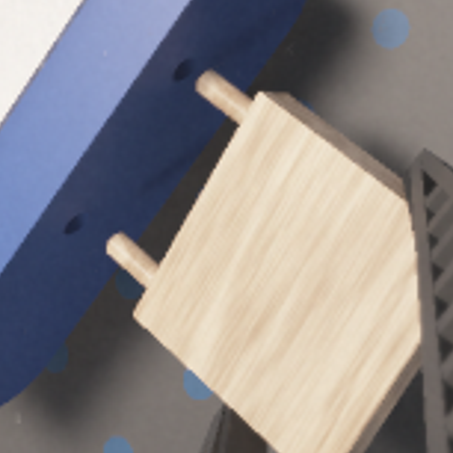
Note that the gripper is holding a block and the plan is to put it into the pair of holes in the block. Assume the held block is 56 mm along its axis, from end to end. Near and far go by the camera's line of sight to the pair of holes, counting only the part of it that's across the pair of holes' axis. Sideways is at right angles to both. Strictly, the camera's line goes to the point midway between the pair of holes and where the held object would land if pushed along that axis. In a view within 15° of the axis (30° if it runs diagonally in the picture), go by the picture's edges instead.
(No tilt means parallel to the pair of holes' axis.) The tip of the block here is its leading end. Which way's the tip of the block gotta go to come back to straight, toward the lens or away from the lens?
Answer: Toward
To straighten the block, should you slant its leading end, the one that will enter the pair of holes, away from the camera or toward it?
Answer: toward
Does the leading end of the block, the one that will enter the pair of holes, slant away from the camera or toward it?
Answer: away
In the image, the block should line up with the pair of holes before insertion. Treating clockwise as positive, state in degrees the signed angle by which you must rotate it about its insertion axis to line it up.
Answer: +3°
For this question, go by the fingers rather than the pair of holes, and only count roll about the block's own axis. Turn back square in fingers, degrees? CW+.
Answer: +3°
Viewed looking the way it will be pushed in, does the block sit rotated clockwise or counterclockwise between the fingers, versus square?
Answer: counterclockwise
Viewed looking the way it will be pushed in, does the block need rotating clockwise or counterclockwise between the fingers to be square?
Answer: clockwise
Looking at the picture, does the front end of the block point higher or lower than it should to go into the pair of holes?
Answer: lower
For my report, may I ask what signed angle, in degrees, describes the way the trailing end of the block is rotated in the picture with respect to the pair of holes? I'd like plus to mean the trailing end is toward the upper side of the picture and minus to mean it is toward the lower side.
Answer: +4°
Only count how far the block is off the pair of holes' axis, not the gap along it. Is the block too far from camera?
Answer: Yes
